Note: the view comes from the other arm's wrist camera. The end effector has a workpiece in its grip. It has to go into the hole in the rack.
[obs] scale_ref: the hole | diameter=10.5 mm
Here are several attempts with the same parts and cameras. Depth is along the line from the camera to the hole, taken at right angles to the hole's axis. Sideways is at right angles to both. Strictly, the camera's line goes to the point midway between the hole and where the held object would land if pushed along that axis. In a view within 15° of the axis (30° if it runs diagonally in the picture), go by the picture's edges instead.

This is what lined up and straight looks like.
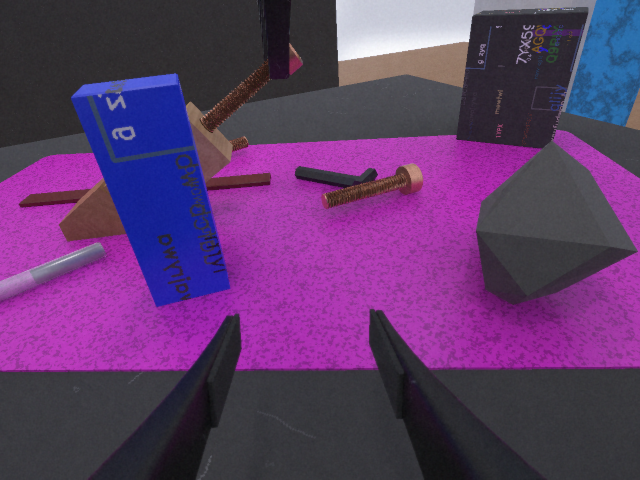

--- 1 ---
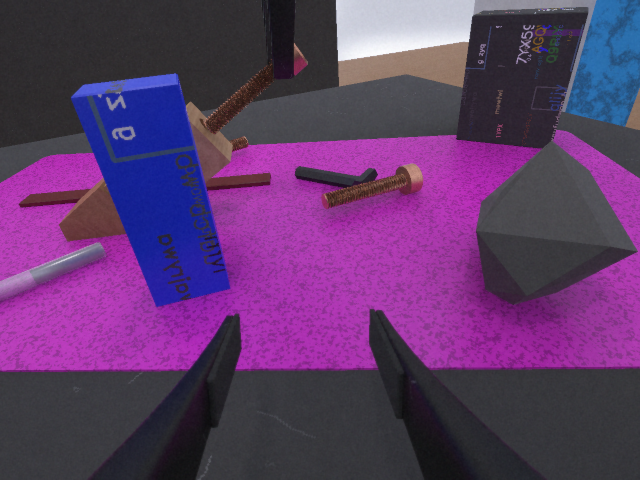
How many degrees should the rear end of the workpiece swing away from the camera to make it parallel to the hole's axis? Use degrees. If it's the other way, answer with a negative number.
-1
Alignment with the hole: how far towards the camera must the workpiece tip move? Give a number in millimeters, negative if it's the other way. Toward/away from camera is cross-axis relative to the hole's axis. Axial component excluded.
-5
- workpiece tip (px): [209, 127]
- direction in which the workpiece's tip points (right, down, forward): [-0.78, 0.58, 0.22]

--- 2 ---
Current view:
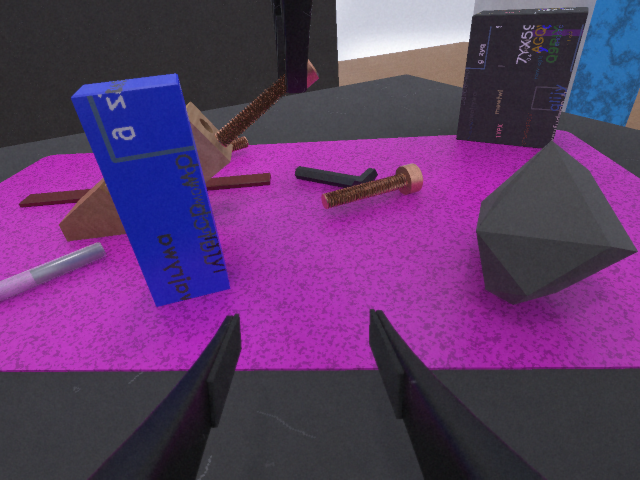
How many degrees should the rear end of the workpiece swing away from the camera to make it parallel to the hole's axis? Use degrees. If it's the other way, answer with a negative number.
-3
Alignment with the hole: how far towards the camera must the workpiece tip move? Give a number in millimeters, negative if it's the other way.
-9
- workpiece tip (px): [220, 141]
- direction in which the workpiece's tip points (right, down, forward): [-0.78, 0.60, 0.19]

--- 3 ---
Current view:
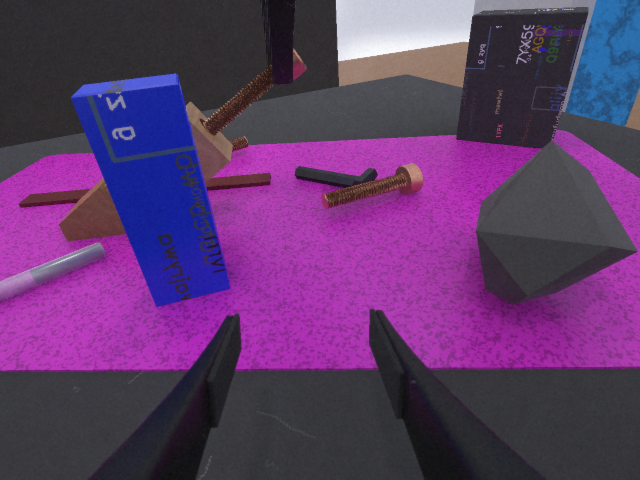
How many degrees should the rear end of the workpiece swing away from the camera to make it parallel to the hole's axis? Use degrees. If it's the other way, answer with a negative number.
-1
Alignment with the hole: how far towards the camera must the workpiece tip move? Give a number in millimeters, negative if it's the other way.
-2
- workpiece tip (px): [208, 129]
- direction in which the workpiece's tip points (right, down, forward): [-0.80, 0.56, 0.22]

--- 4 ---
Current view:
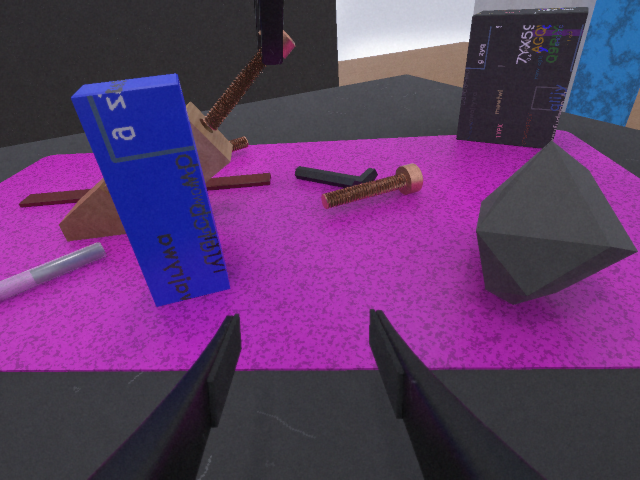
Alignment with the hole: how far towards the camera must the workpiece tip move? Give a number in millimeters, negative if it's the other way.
-1
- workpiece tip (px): [209, 125]
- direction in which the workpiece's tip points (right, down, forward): [-0.68, 0.70, 0.24]

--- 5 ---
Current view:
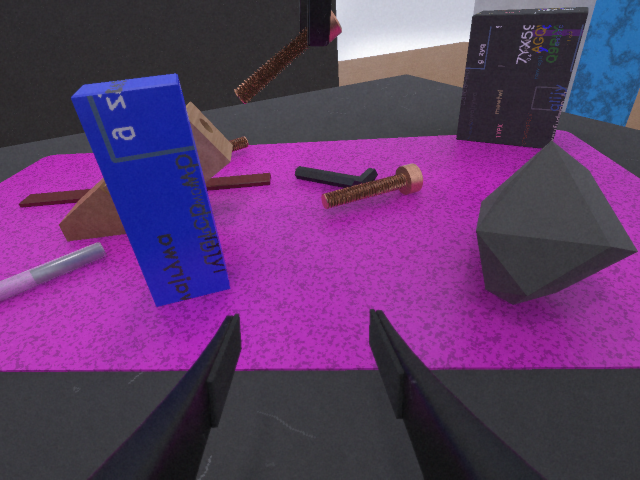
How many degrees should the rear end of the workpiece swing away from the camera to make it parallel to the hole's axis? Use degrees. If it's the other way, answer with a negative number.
0
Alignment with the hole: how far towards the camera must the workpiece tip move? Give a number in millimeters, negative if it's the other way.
-1
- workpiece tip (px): [239, 97]
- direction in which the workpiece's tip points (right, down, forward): [-0.79, 0.57, 0.24]

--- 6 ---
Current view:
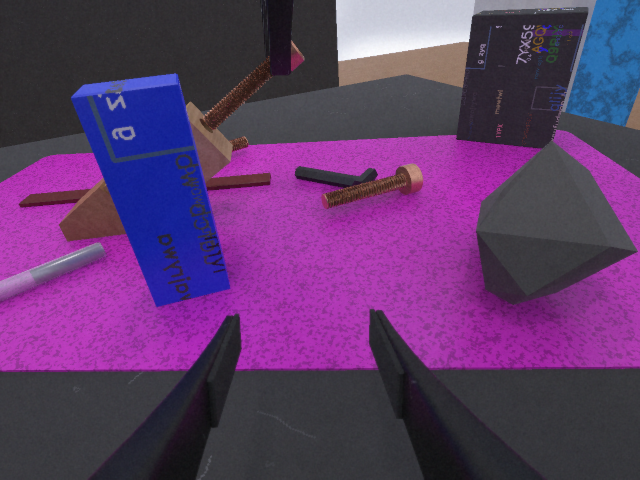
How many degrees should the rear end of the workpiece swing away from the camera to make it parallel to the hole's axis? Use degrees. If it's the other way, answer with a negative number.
0
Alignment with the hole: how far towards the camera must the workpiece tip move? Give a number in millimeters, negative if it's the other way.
0
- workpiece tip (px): [208, 123]
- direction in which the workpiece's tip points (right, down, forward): [-0.78, 0.58, 0.25]

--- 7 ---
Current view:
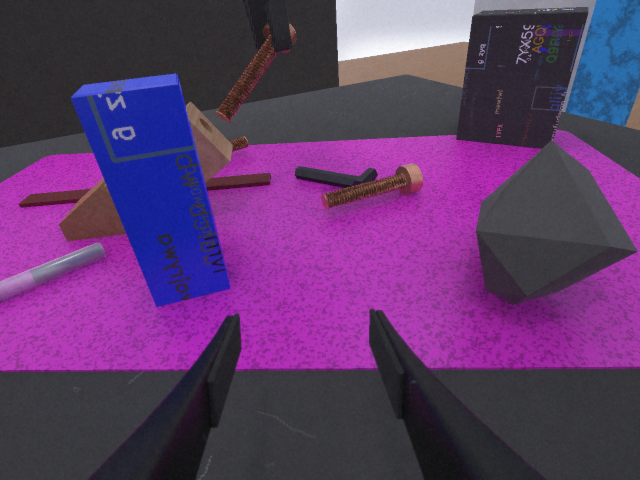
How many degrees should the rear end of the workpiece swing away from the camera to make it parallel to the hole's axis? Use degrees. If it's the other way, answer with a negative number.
-25
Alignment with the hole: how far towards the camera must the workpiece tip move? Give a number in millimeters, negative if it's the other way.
1
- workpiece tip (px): [222, 117]
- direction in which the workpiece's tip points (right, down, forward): [-0.54, 0.84, -0.08]
